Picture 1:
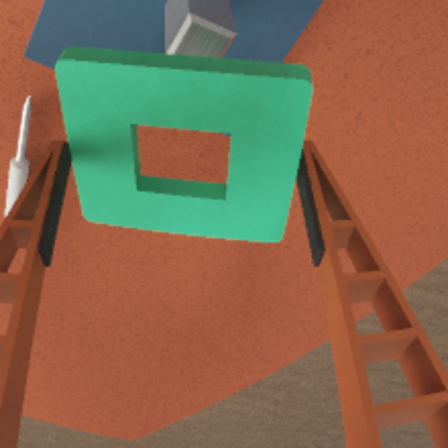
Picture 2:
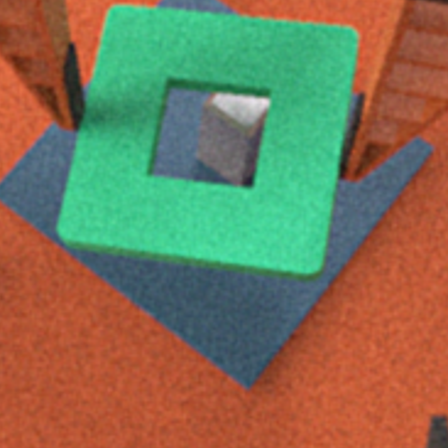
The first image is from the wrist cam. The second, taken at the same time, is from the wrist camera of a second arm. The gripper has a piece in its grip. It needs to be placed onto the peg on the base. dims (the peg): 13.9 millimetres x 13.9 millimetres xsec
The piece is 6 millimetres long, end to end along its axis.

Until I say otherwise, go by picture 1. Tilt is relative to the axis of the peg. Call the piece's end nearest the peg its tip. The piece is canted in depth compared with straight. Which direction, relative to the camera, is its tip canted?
Toward the camera
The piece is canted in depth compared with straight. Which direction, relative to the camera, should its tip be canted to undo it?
Away from the camera
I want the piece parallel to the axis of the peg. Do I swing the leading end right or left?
Left
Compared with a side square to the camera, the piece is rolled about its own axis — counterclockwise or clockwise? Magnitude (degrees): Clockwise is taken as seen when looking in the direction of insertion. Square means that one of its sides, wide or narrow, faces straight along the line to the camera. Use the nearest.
9° counterclockwise
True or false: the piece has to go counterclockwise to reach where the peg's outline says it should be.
False.
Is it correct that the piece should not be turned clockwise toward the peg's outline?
No
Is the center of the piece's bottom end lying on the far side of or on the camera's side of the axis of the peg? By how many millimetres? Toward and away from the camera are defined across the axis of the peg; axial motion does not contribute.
20 mm to the far side
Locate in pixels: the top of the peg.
(201, 47)
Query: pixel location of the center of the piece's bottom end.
(183, 148)
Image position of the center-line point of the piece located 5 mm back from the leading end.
(180, 162)
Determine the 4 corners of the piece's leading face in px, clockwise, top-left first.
(61, 44), (312, 64), (281, 227), (89, 205)
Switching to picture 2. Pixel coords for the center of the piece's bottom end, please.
(212, 142)
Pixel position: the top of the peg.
(244, 98)
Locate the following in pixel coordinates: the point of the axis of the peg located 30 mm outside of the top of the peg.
(255, 37)
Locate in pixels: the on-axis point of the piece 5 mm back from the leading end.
(209, 133)
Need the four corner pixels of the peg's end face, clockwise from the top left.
(239, 68), (277, 94), (249, 128), (211, 101)
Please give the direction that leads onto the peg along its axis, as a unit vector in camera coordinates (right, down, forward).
[0.01, 0.39, 0.92]
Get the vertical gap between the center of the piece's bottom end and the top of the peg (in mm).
16
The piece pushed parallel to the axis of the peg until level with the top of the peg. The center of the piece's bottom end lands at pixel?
(208, 171)
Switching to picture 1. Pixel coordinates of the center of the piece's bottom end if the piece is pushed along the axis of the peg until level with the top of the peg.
(182, 109)
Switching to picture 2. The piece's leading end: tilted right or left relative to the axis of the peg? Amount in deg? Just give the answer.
10° right
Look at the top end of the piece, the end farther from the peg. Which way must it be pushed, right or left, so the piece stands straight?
Right
